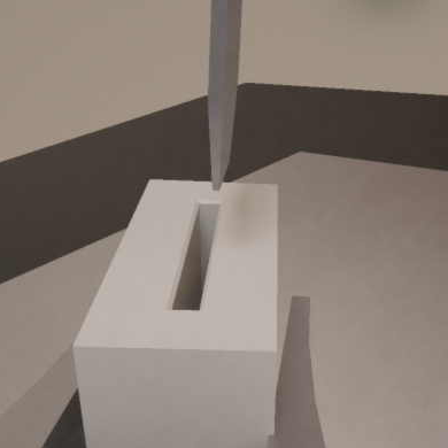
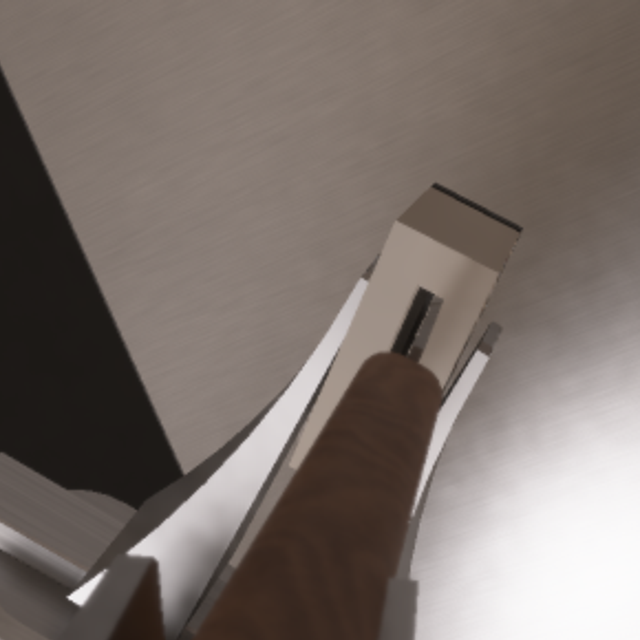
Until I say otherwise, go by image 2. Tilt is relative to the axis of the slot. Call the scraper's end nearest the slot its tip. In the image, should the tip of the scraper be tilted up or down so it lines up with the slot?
up

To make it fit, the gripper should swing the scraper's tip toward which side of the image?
Right

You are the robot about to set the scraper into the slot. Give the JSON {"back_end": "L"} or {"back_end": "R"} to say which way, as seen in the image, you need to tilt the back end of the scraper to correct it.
{"back_end": "L"}

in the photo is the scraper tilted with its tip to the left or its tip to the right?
left

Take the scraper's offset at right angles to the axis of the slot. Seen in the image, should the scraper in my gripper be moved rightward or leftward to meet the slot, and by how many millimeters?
Leftward, 3.1 mm

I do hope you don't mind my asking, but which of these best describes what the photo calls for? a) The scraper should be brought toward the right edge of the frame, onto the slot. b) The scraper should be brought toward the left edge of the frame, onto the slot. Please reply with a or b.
b

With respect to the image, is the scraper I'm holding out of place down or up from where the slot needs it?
up
